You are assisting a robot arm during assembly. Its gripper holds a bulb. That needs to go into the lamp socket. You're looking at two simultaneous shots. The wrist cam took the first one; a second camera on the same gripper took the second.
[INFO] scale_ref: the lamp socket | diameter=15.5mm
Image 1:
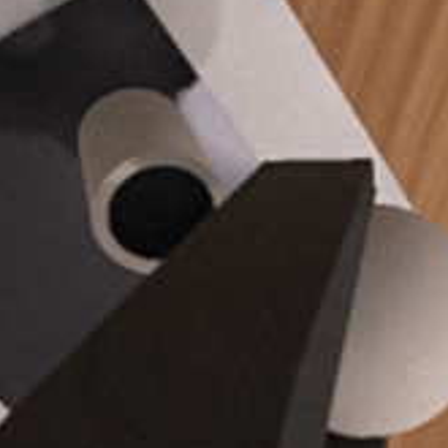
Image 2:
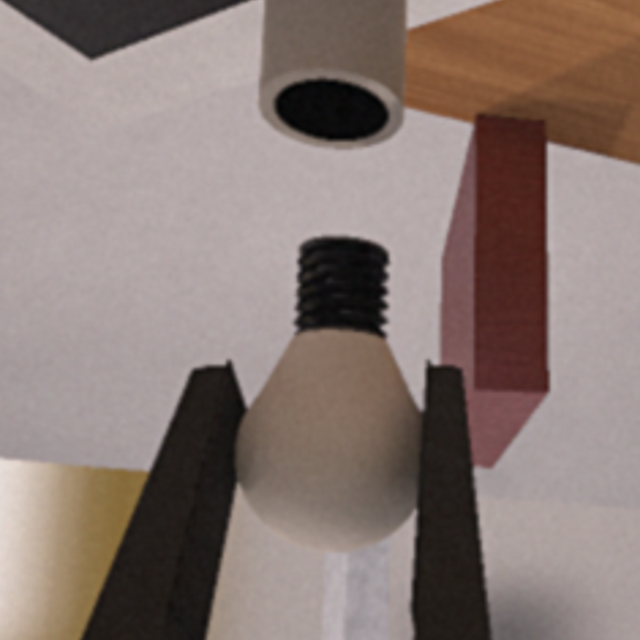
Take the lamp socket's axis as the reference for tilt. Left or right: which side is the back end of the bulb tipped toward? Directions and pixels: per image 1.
Right
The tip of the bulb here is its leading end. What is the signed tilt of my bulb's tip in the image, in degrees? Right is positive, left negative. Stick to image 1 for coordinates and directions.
-5°
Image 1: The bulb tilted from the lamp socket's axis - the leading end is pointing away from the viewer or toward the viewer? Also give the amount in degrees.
2° toward
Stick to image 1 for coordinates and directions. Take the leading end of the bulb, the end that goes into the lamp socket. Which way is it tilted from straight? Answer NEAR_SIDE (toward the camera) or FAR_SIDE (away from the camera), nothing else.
NEAR_SIDE
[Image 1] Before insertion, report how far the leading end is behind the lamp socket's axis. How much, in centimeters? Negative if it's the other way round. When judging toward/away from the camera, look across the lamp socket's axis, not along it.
0.53
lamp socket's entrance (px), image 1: [162, 213]
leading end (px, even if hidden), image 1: [290, 227]
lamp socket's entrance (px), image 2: [331, 111]
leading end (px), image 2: [344, 250]
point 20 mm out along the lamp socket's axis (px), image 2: [325, 249]
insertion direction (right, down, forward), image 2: [0.00, -0.97, 0.24]
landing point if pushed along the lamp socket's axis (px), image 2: [347, 172]
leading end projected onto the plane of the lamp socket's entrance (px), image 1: [271, 198]
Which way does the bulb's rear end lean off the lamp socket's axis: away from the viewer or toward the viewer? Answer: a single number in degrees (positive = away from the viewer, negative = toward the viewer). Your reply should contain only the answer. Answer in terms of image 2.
5
